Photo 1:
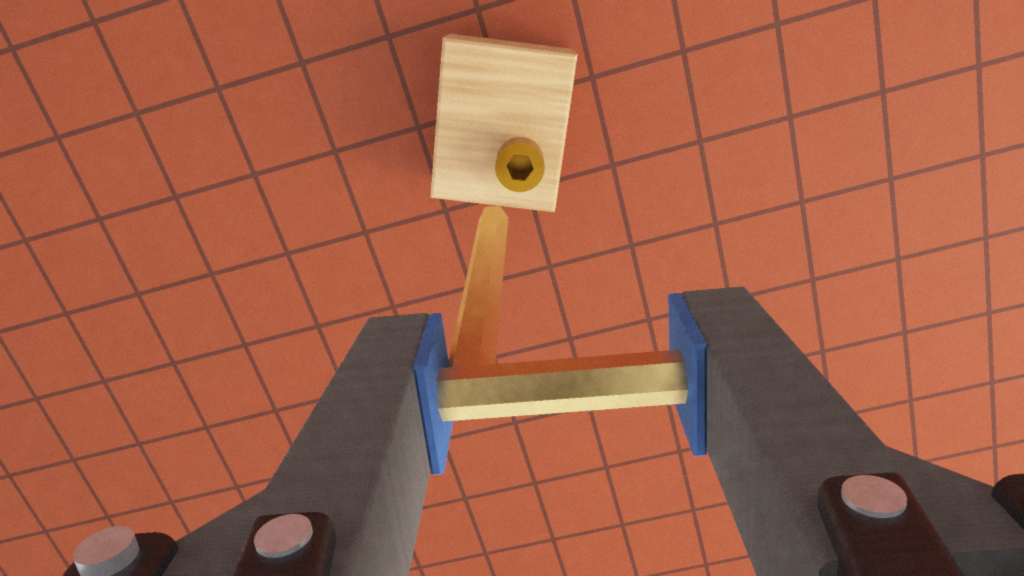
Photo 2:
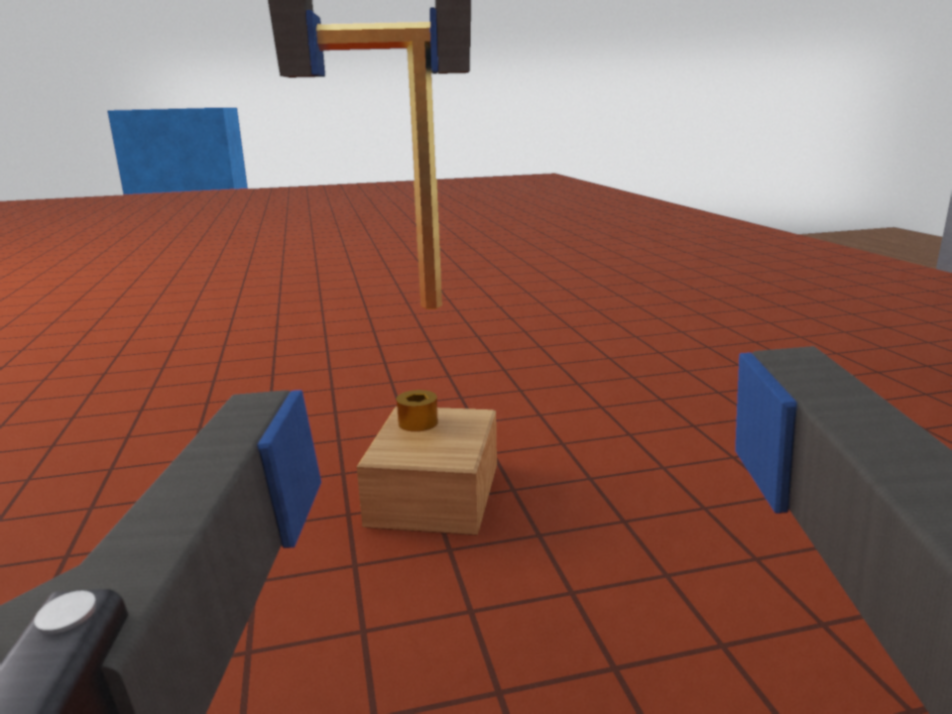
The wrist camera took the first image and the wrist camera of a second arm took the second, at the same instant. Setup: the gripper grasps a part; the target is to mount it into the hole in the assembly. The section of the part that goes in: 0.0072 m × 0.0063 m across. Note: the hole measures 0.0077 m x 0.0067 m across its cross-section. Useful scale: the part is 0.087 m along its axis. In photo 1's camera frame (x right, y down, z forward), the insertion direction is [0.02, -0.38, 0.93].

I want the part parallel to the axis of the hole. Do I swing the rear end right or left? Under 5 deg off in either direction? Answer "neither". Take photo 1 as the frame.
neither

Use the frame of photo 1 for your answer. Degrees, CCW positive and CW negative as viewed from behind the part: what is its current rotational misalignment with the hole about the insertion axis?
12°

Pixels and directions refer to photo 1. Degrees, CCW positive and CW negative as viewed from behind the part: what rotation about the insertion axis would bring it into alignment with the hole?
-12°

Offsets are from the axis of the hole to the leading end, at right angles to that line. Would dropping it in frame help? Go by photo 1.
No
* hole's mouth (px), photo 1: (519, 168)
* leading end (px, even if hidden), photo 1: (493, 218)
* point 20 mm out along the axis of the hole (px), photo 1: (519, 185)
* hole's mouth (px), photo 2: (416, 397)
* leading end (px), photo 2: (431, 307)
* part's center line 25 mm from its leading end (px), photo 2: (427, 233)
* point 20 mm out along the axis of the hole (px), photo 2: (413, 342)
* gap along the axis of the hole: 31 mm
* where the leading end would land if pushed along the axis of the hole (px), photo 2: (435, 391)
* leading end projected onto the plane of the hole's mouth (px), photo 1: (498, 187)
